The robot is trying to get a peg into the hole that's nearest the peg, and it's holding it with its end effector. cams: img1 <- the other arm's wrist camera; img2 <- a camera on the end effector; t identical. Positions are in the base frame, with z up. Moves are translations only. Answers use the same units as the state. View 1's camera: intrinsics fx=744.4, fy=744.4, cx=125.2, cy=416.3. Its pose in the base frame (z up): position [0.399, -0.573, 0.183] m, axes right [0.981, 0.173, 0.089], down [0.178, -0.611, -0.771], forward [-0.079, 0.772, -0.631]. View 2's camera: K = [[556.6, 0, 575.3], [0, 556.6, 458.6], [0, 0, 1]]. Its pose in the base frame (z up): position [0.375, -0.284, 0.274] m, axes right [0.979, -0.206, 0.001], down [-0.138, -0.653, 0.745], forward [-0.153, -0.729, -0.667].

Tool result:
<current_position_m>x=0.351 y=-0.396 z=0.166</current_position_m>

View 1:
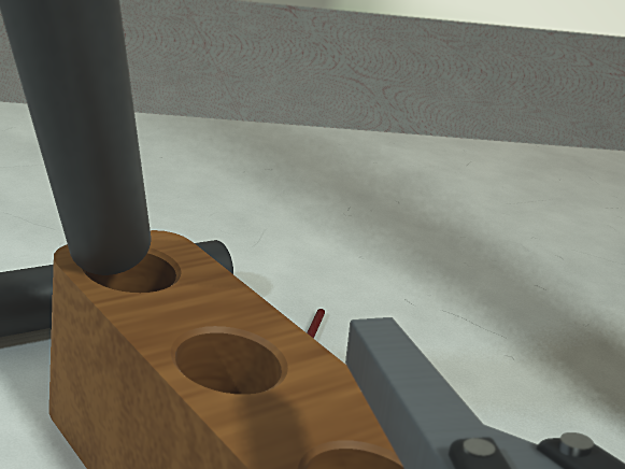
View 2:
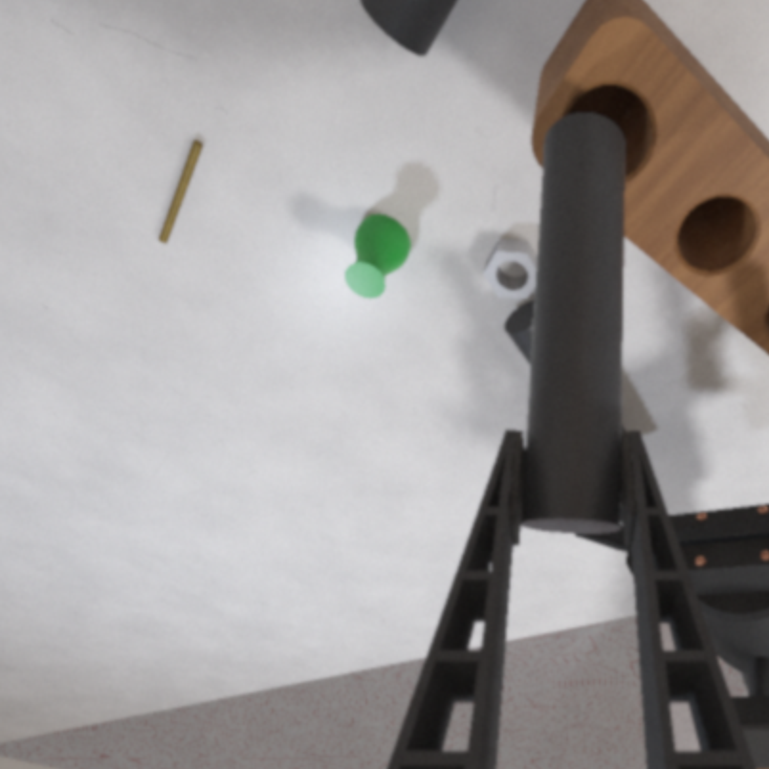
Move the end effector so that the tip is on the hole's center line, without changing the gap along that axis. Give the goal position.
x=0.359 y=-0.397 z=0.166
